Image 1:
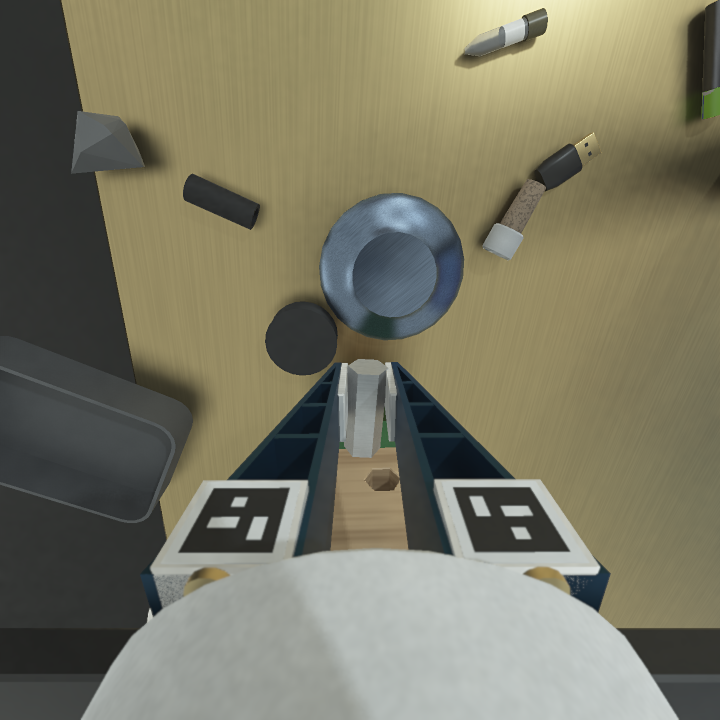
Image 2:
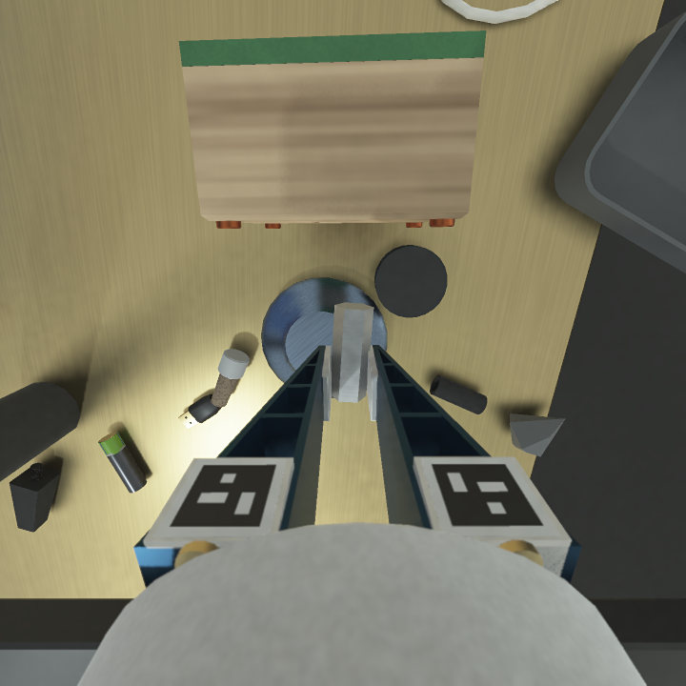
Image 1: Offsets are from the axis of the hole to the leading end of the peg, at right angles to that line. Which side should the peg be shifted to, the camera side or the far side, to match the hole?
The far side, 15 mm.

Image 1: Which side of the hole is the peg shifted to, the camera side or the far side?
The camera side, 15 mm.

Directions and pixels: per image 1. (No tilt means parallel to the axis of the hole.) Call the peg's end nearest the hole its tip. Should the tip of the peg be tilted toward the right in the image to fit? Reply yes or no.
yes

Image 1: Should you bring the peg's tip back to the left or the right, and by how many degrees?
The right, 4°

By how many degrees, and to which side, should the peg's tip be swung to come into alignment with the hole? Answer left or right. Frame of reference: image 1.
4 degrees, right

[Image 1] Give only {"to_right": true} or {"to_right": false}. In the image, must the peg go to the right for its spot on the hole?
{"to_right": true}

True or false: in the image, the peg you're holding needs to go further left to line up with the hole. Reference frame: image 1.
False

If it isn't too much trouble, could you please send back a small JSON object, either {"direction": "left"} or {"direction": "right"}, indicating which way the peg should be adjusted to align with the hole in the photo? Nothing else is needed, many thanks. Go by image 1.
{"direction": "right"}
